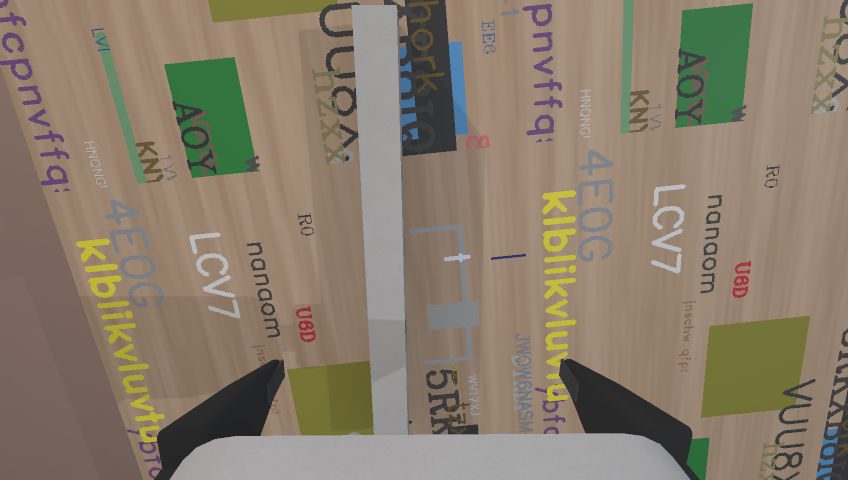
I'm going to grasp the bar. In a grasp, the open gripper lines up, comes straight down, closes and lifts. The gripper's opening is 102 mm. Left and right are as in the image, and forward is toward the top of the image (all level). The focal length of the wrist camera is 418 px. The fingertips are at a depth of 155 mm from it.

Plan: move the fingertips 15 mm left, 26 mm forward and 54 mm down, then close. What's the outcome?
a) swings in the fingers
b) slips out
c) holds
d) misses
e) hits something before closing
c

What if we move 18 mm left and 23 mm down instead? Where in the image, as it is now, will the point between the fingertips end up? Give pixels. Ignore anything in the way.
(379, 337)
